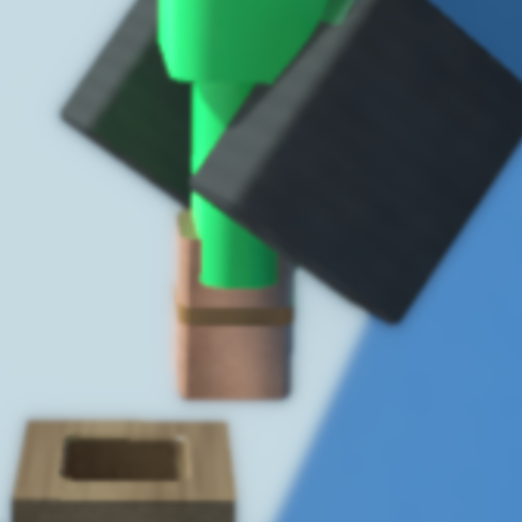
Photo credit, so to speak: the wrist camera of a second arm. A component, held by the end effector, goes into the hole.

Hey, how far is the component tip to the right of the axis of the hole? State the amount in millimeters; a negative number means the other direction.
+7.2

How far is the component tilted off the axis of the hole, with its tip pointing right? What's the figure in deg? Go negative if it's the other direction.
0

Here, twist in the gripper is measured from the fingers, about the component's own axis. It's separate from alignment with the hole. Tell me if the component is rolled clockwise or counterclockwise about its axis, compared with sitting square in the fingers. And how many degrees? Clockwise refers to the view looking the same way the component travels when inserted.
clockwise, 21°

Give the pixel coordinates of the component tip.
(231, 383)

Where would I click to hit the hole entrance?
(125, 456)

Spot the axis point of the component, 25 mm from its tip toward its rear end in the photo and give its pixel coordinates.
(240, 26)

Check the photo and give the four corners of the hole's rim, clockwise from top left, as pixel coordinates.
(68, 434), (184, 435), (186, 480), (62, 479)

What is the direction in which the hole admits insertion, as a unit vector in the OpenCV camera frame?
[-0.02, 0.97, 0.25]

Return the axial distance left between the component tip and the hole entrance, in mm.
5.3 mm

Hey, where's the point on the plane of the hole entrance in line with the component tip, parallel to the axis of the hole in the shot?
(229, 453)

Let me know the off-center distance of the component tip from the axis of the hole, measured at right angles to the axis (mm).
7.3 mm
